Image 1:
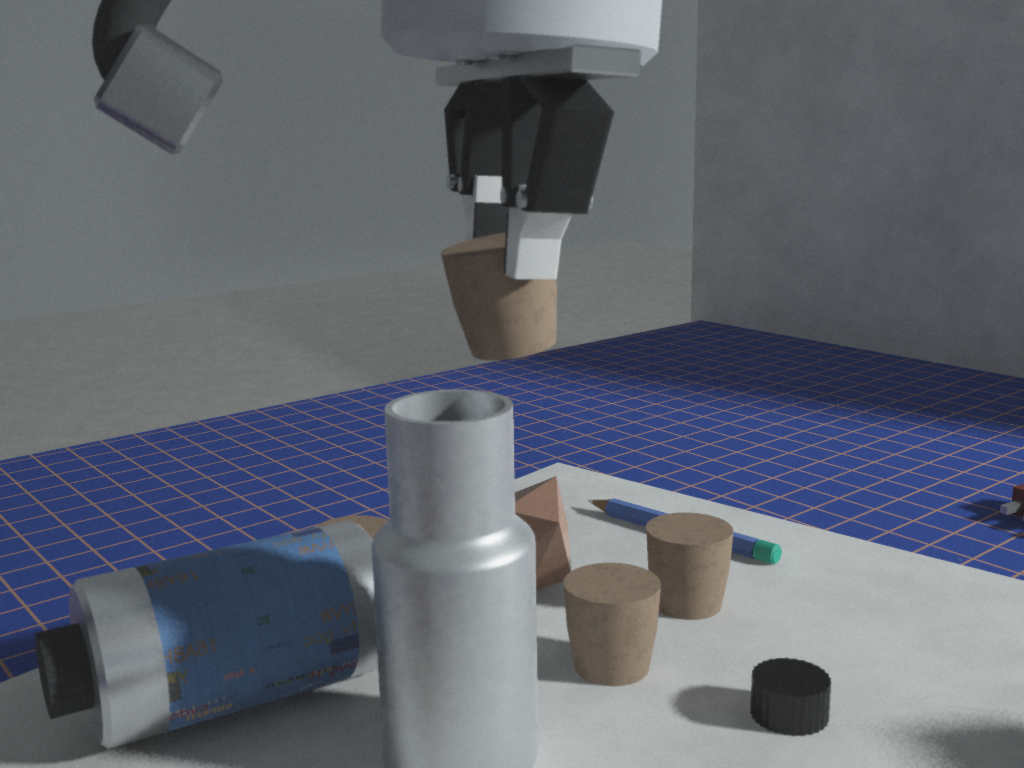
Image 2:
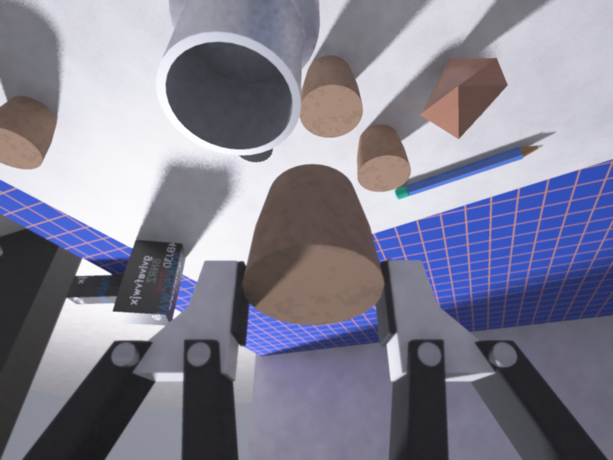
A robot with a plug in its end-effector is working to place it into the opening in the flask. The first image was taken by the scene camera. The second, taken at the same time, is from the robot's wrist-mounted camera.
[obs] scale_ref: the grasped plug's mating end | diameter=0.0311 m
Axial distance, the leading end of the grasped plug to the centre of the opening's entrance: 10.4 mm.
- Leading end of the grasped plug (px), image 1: (513, 347)
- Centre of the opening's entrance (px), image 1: (448, 405)
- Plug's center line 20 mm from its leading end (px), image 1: (502, 282)
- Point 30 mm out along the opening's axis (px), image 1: (445, 299)
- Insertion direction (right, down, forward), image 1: [0.02, 0.97, 0.25]
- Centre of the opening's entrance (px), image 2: (230, 103)
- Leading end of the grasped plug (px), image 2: (311, 199)
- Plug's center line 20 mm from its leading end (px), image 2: (312, 251)
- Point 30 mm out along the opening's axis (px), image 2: (212, 194)
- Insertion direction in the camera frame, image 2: [0.00, -0.82, 0.57]
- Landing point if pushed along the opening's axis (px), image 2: (311, 173)
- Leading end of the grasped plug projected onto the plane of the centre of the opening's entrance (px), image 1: (514, 380)
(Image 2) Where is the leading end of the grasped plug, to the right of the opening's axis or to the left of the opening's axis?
Right
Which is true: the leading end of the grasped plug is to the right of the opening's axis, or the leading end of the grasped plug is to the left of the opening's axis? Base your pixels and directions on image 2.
Right
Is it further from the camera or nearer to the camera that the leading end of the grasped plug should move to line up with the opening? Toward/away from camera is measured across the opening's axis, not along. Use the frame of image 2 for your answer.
Nearer
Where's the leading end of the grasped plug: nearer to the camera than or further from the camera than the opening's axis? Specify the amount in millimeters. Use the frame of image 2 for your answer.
22.7 mm further
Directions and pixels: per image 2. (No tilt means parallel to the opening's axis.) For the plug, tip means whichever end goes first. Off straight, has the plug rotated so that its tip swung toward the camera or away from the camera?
Away from the camera
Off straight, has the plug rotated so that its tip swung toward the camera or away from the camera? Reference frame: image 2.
Away from the camera
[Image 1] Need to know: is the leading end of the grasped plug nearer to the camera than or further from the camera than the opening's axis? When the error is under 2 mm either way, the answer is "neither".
Further
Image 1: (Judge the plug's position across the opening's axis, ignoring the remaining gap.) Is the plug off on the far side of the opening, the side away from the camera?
Yes
